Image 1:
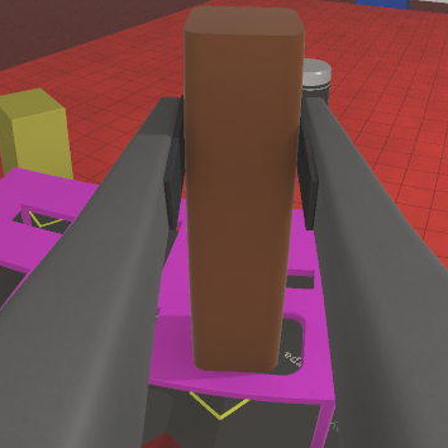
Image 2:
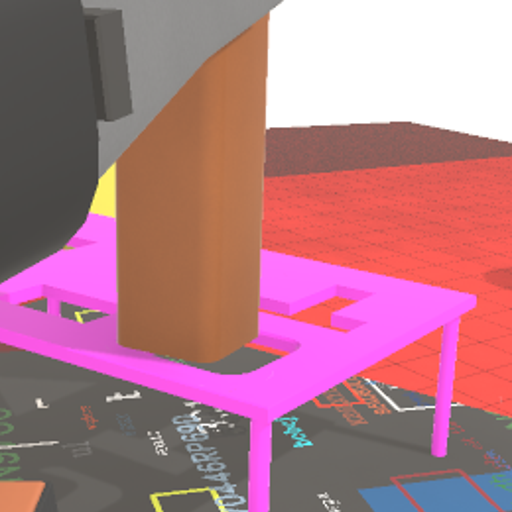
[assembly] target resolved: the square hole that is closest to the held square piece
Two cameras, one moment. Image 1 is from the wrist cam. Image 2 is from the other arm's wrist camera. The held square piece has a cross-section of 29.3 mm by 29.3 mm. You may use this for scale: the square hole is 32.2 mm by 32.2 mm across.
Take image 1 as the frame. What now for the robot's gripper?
Twist the held square piece 8° clockwise, as seen from its tail end. Move the held square piece 8.2 mm right and 2.8 mm to the far side. Then slide it straight in.
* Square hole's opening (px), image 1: [258, 339]
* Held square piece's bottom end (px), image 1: [235, 341]
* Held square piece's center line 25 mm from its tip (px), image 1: [236, 297]
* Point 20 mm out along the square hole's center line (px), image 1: [261, 305]
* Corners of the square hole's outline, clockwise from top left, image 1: [222, 305], [304, 313], [300, 375], [206, 365]
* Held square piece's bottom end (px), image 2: [189, 338]
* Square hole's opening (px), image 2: [222, 346]
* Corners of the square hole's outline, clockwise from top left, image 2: [133, 348], [210, 318], [307, 343], [235, 377]
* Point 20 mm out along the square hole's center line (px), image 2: [223, 272]
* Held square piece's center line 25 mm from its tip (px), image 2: [190, 245]
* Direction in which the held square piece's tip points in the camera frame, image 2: [-0.07, 0.94, 0.34]
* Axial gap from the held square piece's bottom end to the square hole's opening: 1.3 mm
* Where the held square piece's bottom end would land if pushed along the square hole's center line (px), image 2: [189, 342]
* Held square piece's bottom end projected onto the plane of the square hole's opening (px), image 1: [235, 343]
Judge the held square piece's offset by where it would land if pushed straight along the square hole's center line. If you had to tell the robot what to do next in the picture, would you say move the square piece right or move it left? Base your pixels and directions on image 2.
I'd say move it right.
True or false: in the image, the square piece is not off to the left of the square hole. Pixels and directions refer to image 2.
False
